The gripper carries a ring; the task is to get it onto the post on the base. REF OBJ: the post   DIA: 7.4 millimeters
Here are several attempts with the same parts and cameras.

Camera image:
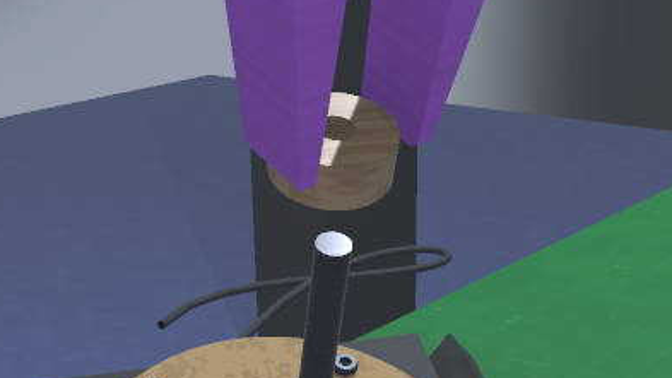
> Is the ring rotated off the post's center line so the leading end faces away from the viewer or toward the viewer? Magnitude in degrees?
0°

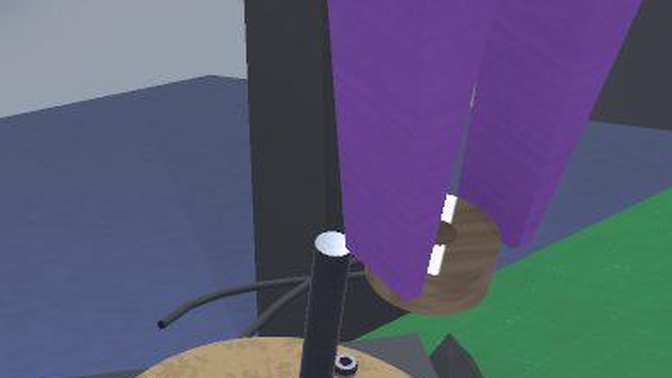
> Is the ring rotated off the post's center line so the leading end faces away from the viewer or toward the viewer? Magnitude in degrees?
0°

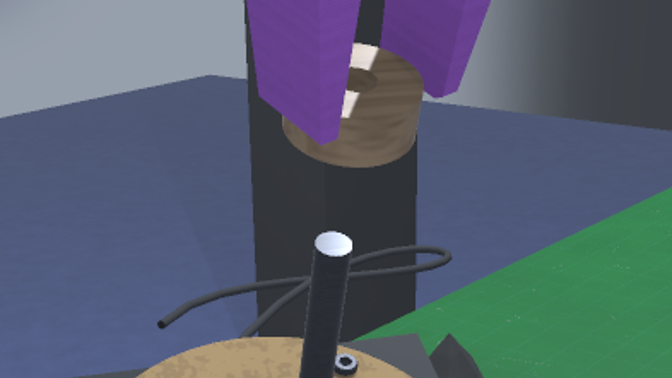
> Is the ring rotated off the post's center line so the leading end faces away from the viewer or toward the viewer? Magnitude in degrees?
0°

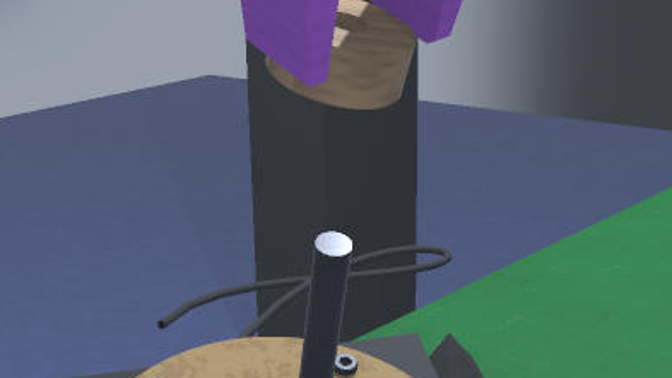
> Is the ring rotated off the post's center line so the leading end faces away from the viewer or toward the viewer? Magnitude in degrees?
9° toward

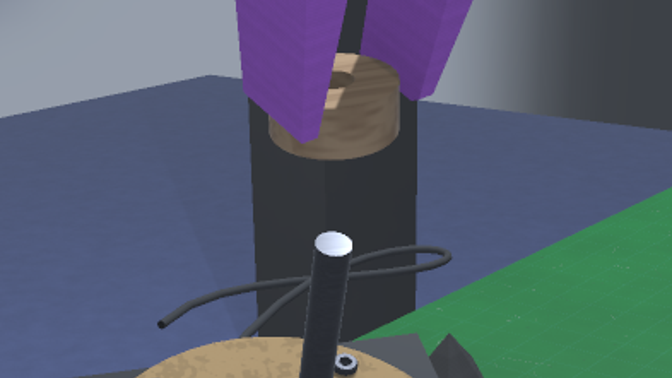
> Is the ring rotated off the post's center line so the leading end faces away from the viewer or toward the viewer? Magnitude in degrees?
8° toward

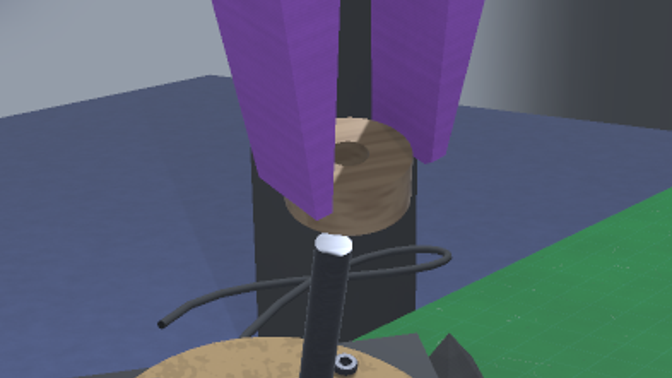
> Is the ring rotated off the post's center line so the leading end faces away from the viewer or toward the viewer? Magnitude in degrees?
0°

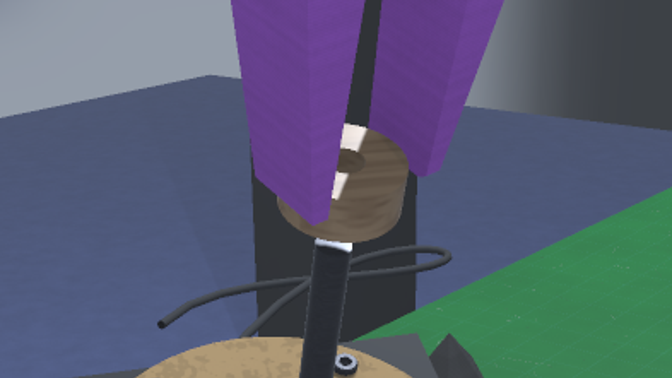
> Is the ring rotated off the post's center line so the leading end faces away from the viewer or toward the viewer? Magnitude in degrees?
0°

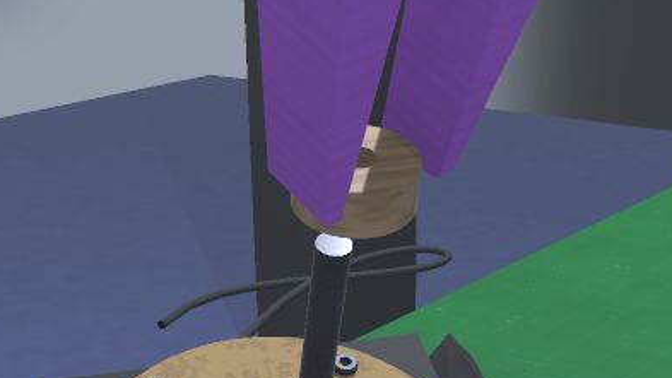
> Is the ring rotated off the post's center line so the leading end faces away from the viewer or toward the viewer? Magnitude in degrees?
4° toward
